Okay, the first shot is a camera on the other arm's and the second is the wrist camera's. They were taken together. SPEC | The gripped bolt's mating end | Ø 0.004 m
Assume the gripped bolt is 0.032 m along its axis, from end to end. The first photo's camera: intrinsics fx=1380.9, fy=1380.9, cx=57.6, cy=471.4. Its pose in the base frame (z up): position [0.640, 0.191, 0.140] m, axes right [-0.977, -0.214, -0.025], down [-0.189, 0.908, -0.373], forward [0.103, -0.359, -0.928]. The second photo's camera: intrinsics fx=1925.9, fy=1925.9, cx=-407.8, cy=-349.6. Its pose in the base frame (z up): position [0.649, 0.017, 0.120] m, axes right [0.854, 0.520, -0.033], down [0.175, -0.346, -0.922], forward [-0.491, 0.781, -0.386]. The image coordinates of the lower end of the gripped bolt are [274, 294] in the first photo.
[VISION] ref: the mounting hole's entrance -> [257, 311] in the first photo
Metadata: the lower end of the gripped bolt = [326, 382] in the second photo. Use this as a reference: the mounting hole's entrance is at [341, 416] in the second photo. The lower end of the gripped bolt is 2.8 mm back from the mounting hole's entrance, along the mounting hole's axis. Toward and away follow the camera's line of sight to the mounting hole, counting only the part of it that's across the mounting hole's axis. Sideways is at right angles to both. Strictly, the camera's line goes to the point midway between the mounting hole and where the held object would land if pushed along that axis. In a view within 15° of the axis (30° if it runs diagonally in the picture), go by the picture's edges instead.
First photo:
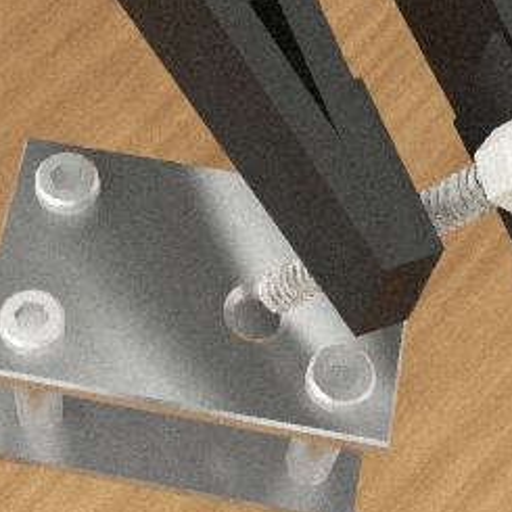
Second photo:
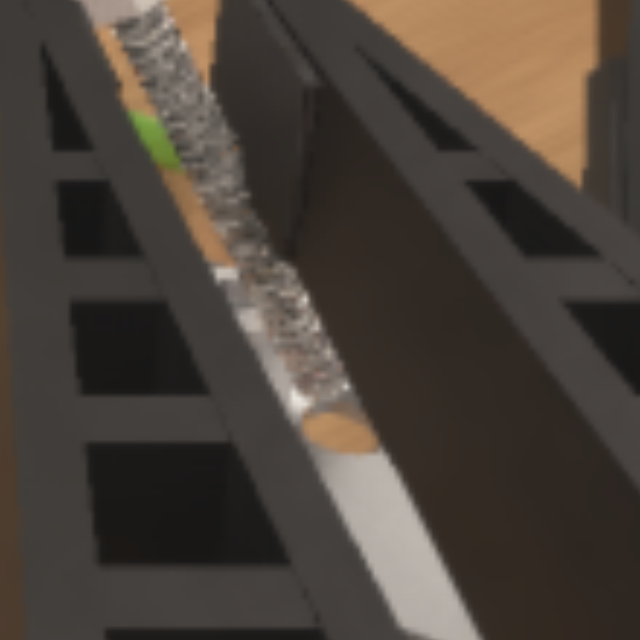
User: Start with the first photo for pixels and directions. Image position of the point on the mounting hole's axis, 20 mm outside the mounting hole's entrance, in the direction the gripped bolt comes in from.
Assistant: [284, 194]
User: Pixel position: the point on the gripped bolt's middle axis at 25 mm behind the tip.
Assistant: [470, 193]
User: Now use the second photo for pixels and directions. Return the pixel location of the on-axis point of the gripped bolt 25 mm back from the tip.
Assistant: [156, 51]
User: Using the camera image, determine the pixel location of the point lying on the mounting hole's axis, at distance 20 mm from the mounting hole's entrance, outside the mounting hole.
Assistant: [379, 169]
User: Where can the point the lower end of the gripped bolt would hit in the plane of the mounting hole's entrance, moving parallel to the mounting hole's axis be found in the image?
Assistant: [321, 415]
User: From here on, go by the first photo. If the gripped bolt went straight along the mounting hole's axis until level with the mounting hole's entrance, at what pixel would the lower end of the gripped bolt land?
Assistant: [270, 308]
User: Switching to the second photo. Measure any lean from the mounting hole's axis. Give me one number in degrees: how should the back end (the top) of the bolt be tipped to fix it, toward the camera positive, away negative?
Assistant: +4.7°
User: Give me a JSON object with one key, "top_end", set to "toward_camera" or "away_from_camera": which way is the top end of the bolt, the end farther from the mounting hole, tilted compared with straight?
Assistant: {"top_end": "away_from_camera"}
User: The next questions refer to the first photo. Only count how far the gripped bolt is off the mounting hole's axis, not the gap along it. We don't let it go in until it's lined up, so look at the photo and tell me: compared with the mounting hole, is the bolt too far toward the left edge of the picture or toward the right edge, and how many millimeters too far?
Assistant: Toward the right edge, 1.1 mm
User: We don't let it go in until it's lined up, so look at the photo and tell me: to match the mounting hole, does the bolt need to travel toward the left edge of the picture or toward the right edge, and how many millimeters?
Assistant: Toward the left edge, 1.1 mm
